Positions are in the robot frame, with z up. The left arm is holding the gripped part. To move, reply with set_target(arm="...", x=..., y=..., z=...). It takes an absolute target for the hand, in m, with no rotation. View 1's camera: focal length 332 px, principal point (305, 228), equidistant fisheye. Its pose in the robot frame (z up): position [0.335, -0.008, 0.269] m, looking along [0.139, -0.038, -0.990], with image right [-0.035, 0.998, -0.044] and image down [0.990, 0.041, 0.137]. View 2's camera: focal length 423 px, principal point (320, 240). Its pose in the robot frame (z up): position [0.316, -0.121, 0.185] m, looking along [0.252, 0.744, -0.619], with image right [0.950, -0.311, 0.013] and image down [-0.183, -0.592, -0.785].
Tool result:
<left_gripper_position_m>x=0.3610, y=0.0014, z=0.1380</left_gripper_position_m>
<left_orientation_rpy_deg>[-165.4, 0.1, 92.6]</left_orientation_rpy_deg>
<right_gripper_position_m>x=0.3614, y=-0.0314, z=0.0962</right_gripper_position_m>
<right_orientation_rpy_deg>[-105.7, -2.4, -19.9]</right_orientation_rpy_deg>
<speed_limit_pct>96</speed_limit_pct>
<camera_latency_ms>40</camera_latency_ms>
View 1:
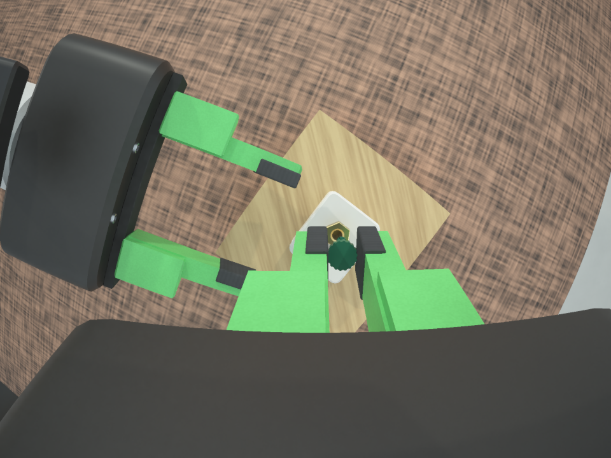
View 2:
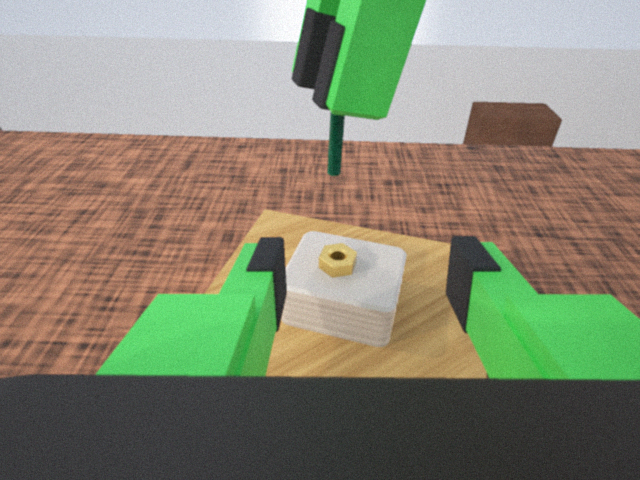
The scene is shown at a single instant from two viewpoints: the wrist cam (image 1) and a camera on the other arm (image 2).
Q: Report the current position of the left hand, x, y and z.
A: x=0.3610, y=0.0014, z=0.1380
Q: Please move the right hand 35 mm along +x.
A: set_target(arm="right", x=0.3964, y=-0.0314, z=0.0962)
